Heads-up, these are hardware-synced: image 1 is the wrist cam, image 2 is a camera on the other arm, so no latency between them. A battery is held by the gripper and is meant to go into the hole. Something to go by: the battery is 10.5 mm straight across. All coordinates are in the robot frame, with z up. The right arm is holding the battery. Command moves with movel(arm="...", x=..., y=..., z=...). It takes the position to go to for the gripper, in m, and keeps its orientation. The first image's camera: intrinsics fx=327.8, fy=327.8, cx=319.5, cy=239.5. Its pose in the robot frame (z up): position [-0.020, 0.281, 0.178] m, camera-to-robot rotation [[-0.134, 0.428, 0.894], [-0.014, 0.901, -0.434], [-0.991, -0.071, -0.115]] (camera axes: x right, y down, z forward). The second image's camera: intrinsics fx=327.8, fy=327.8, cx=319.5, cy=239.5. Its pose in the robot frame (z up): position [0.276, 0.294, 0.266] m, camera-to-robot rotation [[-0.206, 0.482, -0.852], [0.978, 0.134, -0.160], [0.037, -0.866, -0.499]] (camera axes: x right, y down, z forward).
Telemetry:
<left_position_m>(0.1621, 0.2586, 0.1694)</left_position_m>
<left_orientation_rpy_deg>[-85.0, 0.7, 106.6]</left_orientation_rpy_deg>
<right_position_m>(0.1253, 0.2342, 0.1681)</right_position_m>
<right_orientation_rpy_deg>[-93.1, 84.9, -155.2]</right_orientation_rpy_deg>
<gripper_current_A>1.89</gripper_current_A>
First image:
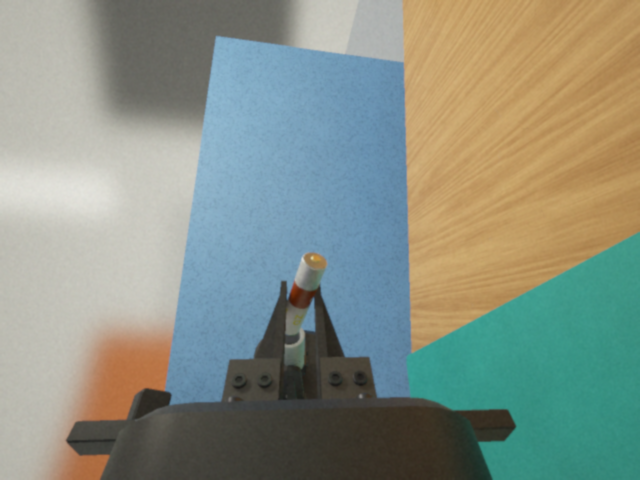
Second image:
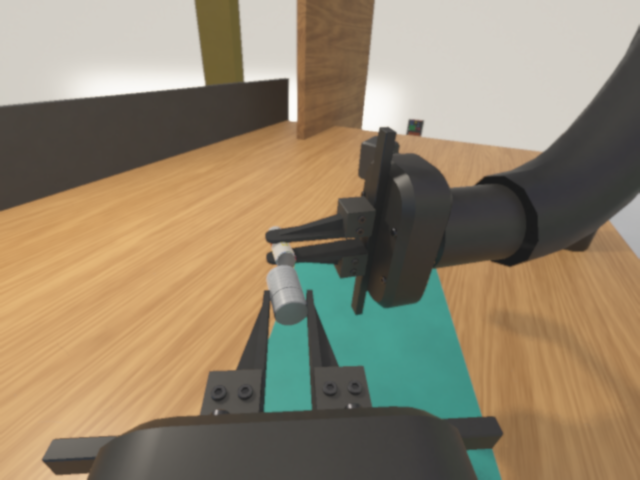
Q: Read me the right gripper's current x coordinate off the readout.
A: 0.1253
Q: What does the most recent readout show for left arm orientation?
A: [-85.0, 0.7, 106.6]
